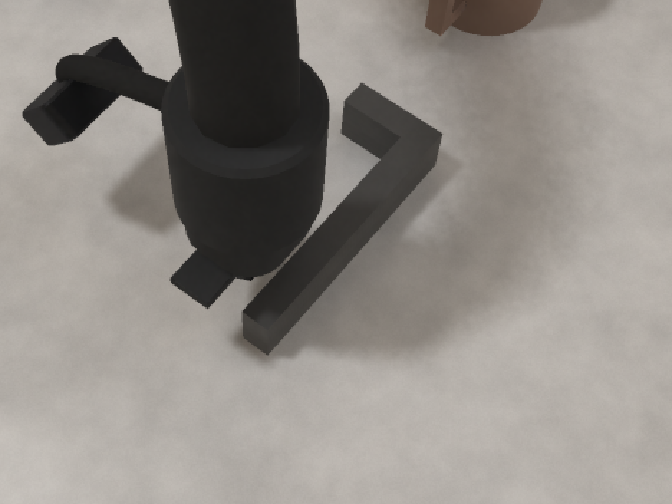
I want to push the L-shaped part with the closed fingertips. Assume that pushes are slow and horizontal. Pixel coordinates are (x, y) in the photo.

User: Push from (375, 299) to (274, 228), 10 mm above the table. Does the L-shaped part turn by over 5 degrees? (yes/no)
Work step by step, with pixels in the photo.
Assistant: In the photo, it goes mostly left.
The center of mass is at (352, 210). Projected to the push's height, it's at (351, 216).
The push's line passes below the center of mass.
Pushing left, below the center of mass, turns it clockwise.
Answer: yes
